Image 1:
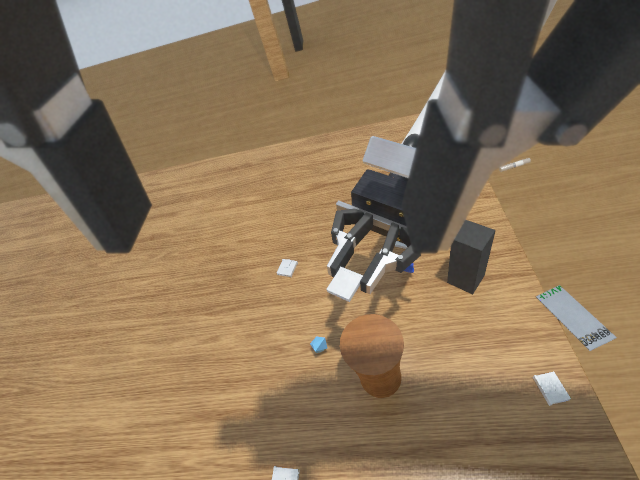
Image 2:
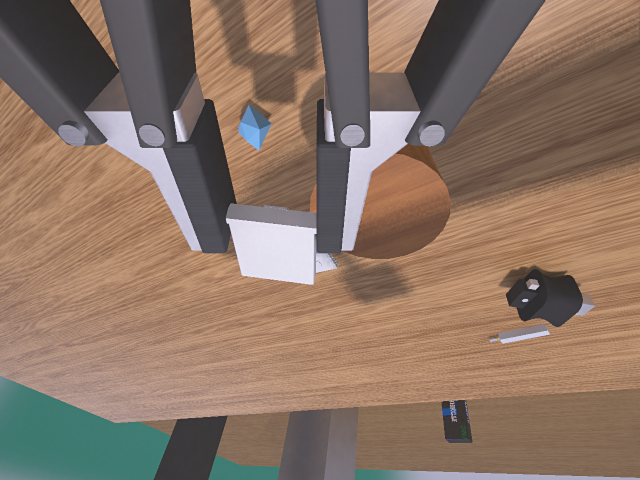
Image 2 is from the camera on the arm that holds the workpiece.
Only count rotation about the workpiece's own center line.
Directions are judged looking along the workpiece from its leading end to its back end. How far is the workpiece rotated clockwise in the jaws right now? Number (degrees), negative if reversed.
-9

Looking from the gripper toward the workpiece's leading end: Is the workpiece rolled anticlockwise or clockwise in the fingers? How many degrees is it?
9° clockwise
